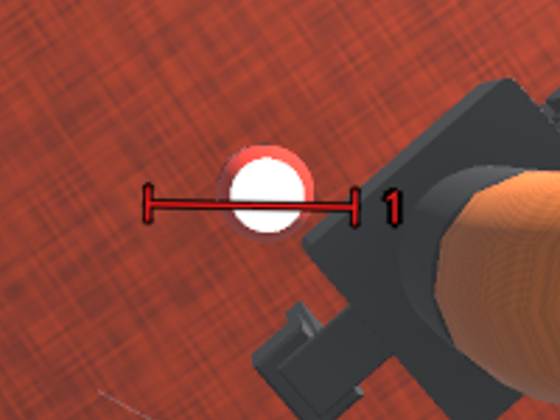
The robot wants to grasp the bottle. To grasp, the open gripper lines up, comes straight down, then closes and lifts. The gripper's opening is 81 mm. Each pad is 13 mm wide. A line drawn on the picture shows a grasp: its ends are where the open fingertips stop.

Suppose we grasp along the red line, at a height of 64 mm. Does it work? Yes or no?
Yes
